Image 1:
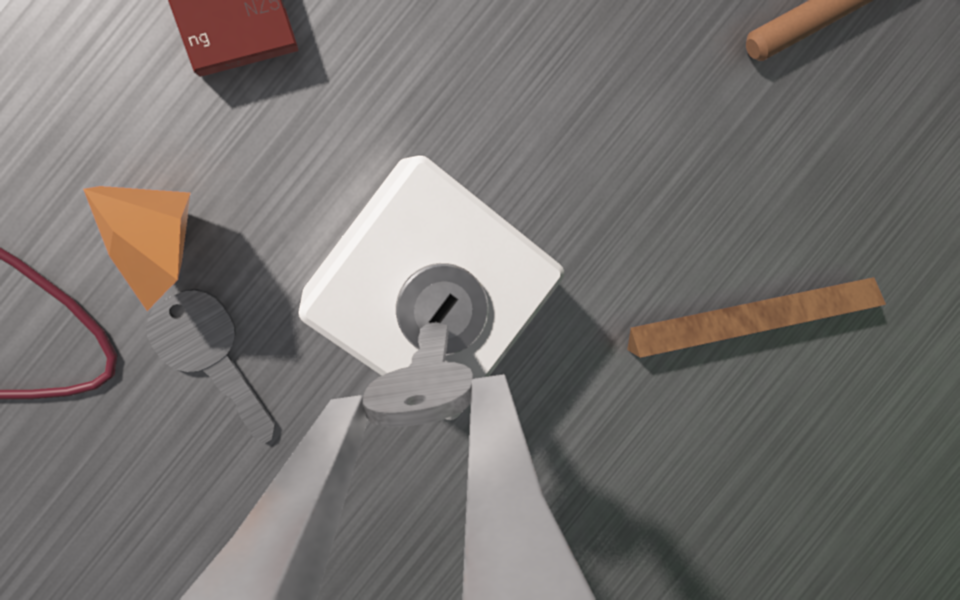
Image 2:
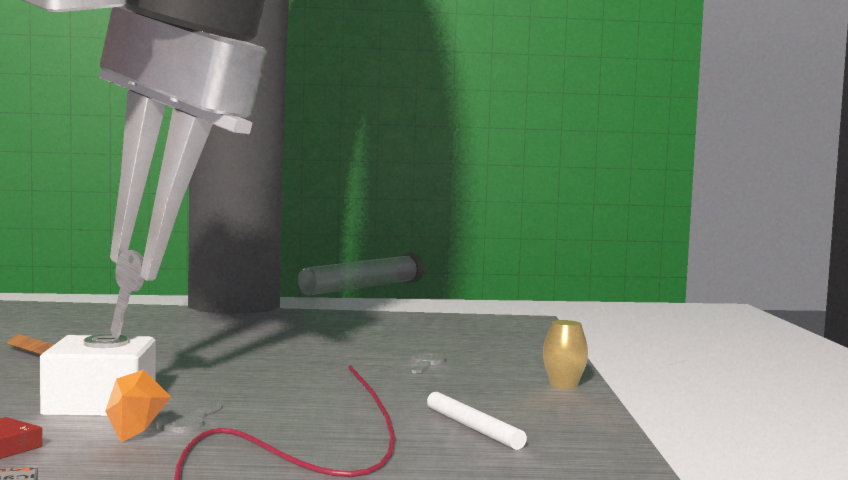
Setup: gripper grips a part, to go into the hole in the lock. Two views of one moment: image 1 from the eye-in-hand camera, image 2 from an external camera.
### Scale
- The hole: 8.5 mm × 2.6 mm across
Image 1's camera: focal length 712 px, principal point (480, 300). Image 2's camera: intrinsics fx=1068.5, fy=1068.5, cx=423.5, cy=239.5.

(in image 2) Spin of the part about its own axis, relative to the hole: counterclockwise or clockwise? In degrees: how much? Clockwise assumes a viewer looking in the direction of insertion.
Clockwise, 42°

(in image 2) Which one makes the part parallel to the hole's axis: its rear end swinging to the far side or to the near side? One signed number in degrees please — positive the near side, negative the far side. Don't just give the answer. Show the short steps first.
If it were straight, the part would be seen about 78° from end-on
It's seen about 71° from end-on
Its rear end leans 78 - 71 = 7° to the near side, so its tip points to the far side
Answer: -7

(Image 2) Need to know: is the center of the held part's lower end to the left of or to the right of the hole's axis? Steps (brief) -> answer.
Tip at (115, 337), hole at (106, 338)
Gap along the axis ≈ 0.5 mm
Pushed straight in, it lands at (115, 338)
Its miss has a component of 9.2 px right
Scale that way ≈ 2.06 px/mm
Offset = 9.2 / 2.06 = 4.5 mm
Answer: Right

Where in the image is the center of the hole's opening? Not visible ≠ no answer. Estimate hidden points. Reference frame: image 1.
(443, 310)

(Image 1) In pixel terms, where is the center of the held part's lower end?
(432, 326)

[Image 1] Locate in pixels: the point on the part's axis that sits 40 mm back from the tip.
(417, 402)

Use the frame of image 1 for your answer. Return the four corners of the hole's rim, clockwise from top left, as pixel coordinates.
(450, 292), (458, 299), (436, 328), (428, 322)

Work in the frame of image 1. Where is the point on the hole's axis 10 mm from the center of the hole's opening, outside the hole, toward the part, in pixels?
(450, 319)

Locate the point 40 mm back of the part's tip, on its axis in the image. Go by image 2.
(132, 263)

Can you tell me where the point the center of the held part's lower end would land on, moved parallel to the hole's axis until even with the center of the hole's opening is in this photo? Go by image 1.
(431, 326)

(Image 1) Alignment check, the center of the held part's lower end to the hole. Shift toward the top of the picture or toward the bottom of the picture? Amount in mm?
Up, 3.6 mm
